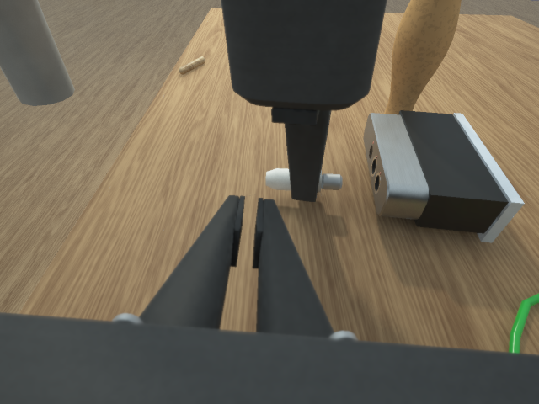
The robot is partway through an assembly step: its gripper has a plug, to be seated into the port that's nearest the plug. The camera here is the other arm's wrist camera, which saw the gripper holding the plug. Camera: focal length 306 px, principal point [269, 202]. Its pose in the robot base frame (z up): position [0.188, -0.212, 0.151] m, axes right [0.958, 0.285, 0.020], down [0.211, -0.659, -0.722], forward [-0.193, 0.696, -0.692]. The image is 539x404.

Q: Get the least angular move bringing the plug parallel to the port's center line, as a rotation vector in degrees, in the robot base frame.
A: [0, 2, -2]
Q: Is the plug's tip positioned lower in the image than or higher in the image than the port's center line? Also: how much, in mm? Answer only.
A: lower, 1.8 mm
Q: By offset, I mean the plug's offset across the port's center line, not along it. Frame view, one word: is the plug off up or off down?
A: down
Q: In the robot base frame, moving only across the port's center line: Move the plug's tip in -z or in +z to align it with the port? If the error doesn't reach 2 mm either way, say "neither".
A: neither
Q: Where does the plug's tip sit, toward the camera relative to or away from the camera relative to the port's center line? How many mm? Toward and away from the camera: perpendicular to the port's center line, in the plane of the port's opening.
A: Can't tell exactly from this view: probably between 6.0 mm toward and 5.0 mm away. I'd look again from closer, or from another side.
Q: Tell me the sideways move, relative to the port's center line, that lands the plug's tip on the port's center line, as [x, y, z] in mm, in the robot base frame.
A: [-0.3, 1.7, 0.9]
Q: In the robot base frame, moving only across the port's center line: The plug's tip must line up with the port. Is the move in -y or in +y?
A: +y
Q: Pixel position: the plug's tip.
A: [341, 182]
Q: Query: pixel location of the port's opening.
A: [377, 183]
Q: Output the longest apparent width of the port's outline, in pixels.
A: 17 px
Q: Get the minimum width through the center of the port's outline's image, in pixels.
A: 4 px
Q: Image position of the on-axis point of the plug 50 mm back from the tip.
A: [268, 178]
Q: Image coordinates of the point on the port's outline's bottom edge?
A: [376, 191]
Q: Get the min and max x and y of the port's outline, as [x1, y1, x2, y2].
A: [374, 174, 379, 191]
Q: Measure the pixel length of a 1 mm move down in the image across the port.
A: 1.5
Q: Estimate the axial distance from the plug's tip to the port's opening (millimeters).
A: 23.7 mm
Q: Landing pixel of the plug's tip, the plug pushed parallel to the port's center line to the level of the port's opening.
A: [377, 185]
